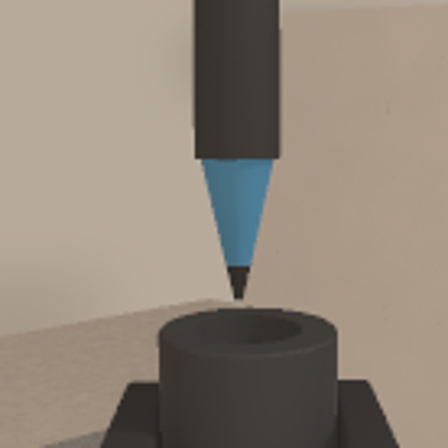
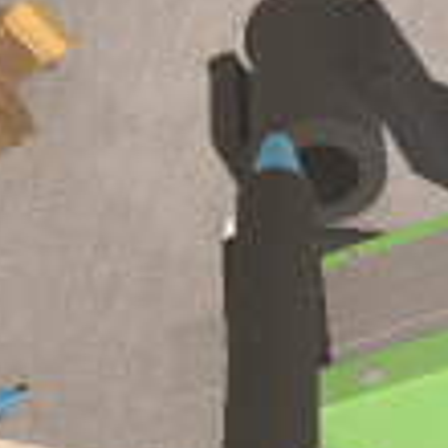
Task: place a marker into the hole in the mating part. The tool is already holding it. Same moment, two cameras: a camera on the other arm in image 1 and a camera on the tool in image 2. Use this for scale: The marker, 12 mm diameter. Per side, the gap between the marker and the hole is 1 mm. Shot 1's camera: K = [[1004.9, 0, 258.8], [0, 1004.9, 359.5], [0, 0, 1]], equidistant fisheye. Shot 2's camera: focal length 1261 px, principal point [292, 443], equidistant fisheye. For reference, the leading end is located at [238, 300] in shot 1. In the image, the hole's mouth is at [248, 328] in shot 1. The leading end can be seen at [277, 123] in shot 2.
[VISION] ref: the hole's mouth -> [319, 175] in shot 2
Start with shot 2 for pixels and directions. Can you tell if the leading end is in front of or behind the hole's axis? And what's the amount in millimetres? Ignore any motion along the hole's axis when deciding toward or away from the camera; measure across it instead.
11.9 mm in front
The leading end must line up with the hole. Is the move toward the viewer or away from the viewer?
Away
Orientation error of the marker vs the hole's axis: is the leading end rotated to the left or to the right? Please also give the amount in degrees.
1 deg right
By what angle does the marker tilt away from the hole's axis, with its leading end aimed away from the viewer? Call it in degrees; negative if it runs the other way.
+3
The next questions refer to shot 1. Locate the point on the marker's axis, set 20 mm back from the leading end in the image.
[237, 158]
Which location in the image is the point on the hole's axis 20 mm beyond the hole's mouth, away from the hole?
[246, 174]
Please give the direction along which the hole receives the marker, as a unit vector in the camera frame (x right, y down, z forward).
[0.01, 0.96, 0.29]
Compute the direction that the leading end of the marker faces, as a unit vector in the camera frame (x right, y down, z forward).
[0.01, 0.97, 0.24]
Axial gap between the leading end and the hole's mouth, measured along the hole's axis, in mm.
0.5 mm
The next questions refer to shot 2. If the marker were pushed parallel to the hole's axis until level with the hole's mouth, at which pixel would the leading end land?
[277, 121]
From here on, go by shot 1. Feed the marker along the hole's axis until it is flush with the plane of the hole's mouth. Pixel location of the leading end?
[238, 303]
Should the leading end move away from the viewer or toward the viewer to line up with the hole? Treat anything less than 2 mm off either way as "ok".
Toward
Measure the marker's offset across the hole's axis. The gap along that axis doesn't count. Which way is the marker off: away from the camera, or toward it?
away
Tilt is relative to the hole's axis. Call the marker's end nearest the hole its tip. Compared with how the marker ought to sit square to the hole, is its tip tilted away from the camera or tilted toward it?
Toward it
